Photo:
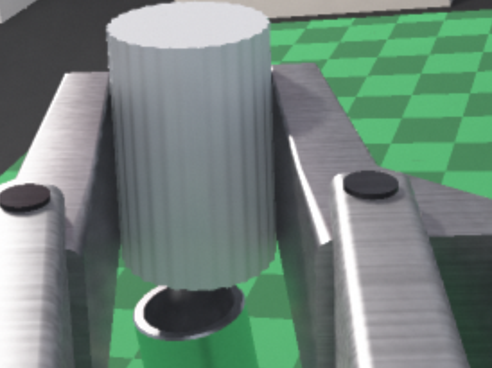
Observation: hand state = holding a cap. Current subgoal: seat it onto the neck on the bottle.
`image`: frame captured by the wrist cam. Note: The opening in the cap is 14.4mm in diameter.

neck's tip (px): (188, 305)
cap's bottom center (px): (198, 250)
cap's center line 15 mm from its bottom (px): (193, 135)
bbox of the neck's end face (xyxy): [132, 274, 244, 338]
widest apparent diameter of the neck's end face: 114 px
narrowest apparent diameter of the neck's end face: 61 px
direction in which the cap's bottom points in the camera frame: [0.06, 0.97, 0.23]
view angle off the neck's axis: 59 degrees
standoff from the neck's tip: 4.8 mm
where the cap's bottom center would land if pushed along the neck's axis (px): (205, 285)
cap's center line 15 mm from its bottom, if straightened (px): (175, 137)
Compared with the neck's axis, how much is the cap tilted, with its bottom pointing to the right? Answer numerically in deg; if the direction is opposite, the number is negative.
-8
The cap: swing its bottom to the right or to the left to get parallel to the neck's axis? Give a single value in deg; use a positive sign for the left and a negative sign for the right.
-8
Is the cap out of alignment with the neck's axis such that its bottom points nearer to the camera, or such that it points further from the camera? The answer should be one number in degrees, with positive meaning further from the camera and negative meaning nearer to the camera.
1
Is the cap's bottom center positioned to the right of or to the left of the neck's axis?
right
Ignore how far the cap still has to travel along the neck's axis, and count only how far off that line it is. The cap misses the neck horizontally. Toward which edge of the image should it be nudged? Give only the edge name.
left
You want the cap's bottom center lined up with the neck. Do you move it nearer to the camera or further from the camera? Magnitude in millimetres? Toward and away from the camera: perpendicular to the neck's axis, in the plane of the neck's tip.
3.7 mm nearer
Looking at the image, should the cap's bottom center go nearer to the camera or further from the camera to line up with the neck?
nearer
